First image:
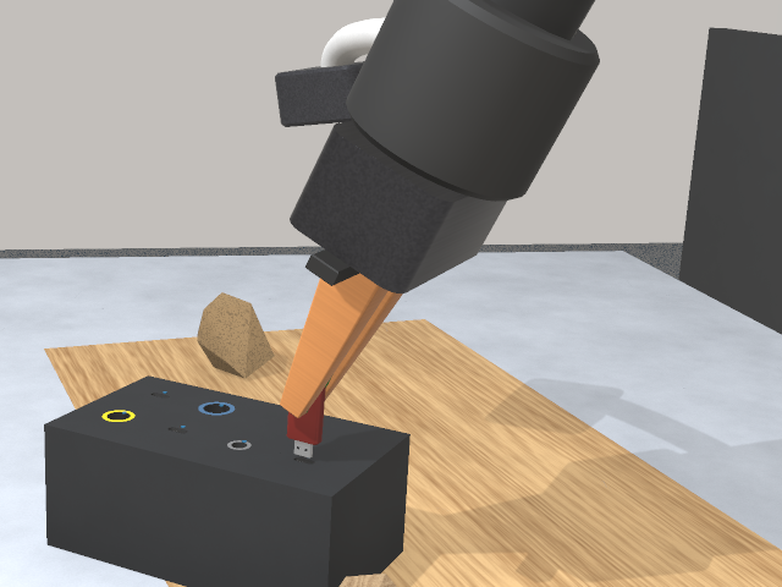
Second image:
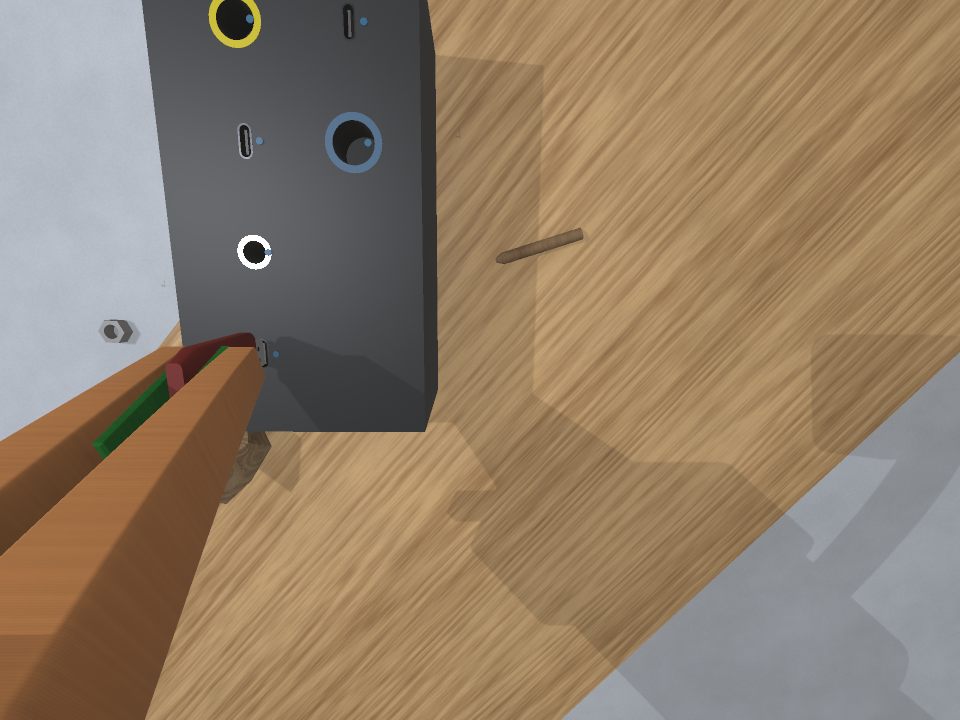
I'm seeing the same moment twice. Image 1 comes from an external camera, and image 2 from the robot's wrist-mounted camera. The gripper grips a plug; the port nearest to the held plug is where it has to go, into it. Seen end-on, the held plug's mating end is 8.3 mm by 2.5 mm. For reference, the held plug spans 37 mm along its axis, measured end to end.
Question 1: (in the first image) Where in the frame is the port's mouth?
(304, 460)
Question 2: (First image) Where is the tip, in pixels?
(303, 455)
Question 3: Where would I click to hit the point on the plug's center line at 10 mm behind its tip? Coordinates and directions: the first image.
(304, 432)
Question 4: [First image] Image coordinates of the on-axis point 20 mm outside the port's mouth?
(305, 415)
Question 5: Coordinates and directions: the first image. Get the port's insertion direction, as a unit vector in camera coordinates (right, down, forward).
[-0.05, 0.96, 0.26]
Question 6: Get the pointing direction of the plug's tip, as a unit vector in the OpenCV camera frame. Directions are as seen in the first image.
[-0.08, 0.96, 0.28]
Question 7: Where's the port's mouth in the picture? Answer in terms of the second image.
(263, 353)
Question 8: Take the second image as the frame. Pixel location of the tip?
(260, 352)
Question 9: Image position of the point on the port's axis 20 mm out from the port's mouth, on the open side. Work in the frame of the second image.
(226, 365)
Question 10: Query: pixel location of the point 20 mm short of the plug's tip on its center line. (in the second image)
(222, 367)
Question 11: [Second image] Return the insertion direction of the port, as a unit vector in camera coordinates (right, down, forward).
[-0.02, -0.18, 0.98]
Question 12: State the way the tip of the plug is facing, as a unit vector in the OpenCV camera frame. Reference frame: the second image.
[-0.02, -0.21, 0.98]
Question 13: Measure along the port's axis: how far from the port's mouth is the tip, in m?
0.0022 m
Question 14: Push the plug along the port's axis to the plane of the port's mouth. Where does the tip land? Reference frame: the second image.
(263, 351)
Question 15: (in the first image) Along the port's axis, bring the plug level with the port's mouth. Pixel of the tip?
(302, 460)
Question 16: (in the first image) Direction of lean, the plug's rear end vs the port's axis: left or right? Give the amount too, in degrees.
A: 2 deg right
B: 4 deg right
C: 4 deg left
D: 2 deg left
A
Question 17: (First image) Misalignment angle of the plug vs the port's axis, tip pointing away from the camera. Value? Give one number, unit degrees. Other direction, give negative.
+1
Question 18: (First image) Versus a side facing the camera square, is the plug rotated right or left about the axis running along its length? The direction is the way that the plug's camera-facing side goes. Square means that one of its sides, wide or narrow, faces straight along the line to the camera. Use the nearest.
Left
